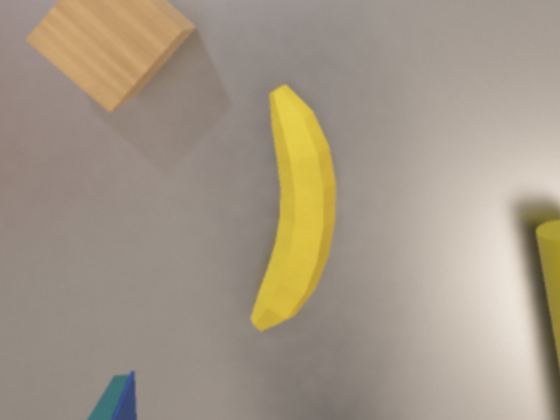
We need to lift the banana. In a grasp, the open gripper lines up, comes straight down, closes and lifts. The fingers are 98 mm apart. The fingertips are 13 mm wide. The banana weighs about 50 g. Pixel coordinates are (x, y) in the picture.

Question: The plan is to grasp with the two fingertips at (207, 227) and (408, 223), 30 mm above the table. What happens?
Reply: The fingers miss it, and close on air.
